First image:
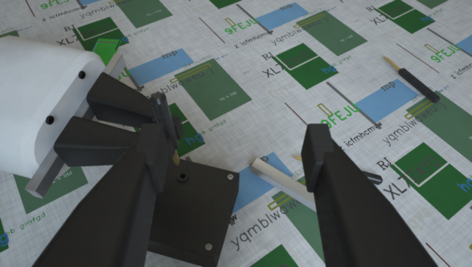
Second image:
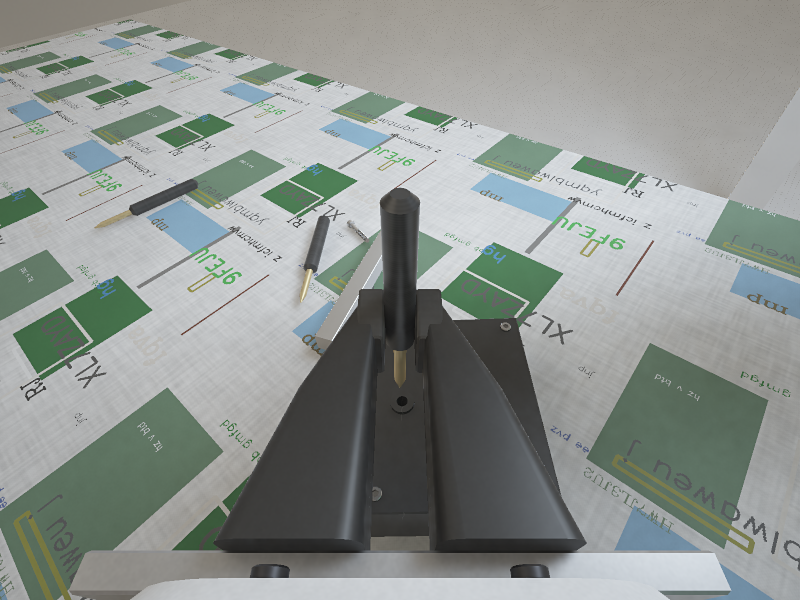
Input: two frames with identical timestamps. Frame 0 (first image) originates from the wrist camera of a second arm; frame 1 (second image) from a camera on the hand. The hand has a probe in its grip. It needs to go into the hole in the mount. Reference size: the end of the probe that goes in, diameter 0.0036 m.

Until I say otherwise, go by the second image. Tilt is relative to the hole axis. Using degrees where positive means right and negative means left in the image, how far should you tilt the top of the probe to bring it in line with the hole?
-3°

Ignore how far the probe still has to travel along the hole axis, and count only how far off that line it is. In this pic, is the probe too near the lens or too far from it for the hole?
Too near
